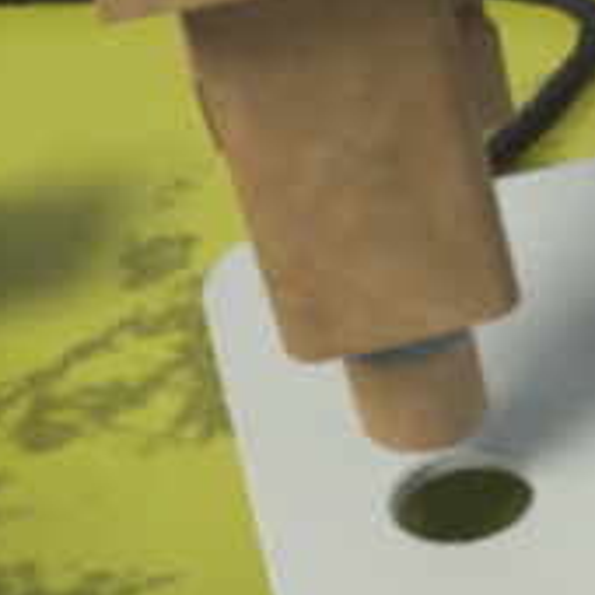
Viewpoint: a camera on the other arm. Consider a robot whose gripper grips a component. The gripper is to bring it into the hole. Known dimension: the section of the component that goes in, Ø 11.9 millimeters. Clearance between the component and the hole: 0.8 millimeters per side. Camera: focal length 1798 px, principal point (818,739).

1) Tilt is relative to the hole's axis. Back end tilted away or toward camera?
away
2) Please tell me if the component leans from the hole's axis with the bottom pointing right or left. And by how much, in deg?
right, 1 degree
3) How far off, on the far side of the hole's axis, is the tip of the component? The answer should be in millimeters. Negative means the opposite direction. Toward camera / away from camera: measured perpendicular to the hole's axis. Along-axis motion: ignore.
+1.8
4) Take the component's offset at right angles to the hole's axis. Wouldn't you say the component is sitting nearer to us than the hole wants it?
No
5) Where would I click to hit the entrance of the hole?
(463,493)
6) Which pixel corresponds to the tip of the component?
(426,415)
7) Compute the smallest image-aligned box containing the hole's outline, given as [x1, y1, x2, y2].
[392, 447, 533, 541]
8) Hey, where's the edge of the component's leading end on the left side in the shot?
(366,429)
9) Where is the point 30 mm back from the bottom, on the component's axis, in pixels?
(343,112)
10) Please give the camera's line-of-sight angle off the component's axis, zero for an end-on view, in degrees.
55 degrees
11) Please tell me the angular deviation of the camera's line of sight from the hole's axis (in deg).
50 degrees
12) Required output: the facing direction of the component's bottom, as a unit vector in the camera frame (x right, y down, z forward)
[0.06, 0.68, 0.73]
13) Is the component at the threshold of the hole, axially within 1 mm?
no
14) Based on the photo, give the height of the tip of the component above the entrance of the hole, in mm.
8.4 mm
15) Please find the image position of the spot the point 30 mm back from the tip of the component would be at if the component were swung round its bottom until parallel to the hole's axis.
(350,117)
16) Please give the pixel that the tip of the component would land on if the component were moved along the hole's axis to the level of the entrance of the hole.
(444,484)
